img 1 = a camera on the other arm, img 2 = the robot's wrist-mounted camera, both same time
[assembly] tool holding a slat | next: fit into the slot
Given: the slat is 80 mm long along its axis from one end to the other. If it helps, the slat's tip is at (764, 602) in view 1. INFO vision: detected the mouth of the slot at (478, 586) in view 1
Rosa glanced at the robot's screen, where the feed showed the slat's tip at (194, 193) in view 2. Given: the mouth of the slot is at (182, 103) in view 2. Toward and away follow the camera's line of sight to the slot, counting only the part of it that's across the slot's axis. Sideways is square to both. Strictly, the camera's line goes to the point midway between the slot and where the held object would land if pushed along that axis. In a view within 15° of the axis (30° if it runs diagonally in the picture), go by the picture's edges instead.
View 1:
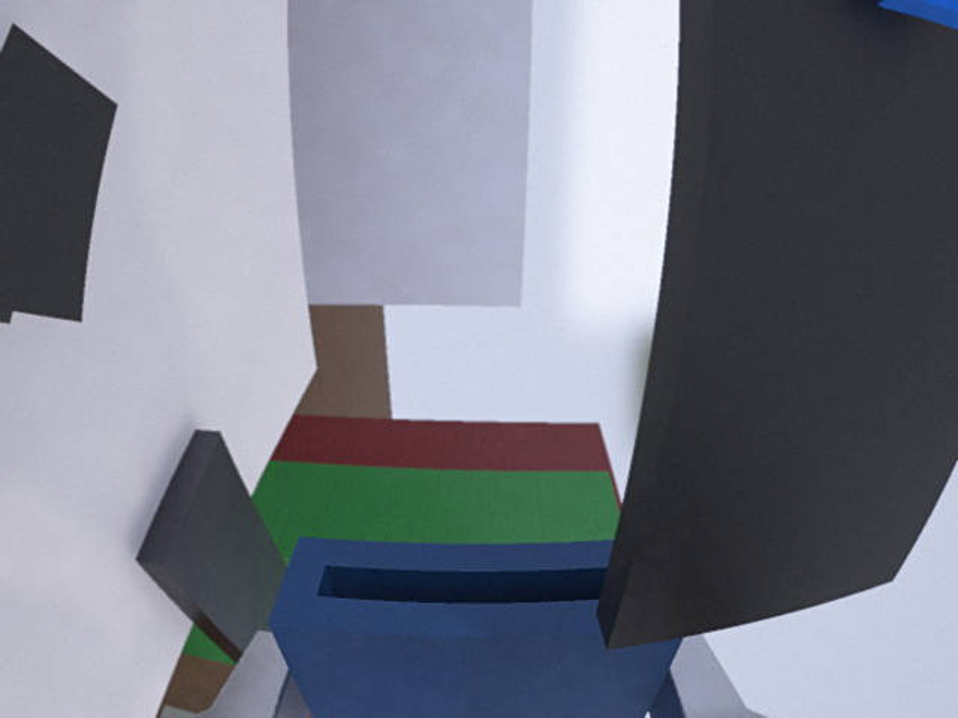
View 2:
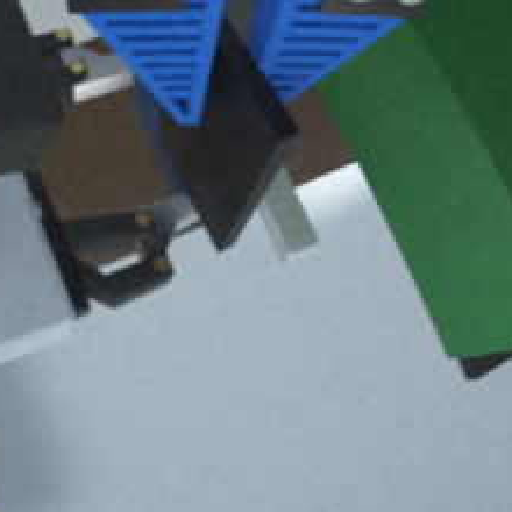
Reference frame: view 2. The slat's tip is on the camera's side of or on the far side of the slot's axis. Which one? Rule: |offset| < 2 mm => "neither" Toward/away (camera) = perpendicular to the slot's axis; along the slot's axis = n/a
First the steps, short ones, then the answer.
View 2: tip at (194, 193), slot at (182, 103)
View 1: tip at (764, 602), slot at (478, 586)
Let g be the gap along the axis, d the offset away from view 2's camera, and s the offset to the right in view 2
s ≈ 8.5 mm
In view 2 it looks -25.6 mm out along the axis: 0.47 g + 0.88 d - 0.04 s = -25.6
In view 1 it looks 31.2 mm across the axis (right is positive): -0.83 d + 0.55 s = 31.2
Solving: g = 6.1 mm, d = -32.0 mm
Final answer: camera's side
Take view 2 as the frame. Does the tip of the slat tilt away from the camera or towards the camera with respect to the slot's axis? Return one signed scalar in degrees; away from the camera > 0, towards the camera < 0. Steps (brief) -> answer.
If it were straight, the slat would be seen about 20° from end-on
It's seen about 20° from end-on
Its rear end leans 20 - 20 = 0°
Final answer: 0
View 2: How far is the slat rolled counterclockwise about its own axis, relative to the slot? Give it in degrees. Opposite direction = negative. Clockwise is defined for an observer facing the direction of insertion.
4
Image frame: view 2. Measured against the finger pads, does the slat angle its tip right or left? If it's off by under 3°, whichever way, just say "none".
none
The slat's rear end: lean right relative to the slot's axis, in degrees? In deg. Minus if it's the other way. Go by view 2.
1
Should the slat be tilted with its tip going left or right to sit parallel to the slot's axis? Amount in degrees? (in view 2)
right, 1°
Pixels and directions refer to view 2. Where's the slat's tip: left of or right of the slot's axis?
right
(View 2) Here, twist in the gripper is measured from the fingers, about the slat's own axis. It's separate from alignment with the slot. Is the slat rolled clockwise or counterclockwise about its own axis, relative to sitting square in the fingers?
counterclockwise
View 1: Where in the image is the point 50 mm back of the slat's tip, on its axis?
(909, 105)
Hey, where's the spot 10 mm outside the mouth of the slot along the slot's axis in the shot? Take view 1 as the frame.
(478, 527)
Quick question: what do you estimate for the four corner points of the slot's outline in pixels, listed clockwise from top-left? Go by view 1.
(325, 565), (632, 565), (641, 596), (316, 596)
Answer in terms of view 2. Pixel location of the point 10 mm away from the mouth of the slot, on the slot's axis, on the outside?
(184, 88)
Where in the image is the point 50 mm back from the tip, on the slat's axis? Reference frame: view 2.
(215, 120)
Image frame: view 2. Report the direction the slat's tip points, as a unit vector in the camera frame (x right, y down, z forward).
[0.02, 0.34, 0.94]
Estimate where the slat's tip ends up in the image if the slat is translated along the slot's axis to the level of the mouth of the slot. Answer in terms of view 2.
(193, 199)
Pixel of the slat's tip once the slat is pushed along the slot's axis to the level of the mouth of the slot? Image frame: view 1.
(748, 633)
